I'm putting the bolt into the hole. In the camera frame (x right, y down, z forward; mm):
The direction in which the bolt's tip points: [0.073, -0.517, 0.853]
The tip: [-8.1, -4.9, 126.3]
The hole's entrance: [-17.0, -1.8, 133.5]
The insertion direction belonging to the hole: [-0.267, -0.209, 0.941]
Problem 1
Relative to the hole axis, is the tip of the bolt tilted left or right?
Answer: right
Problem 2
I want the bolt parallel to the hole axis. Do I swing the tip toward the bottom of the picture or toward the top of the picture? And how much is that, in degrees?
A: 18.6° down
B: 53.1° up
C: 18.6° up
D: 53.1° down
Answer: A
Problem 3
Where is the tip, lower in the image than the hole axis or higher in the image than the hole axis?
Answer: higher
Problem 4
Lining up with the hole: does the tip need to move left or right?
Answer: left
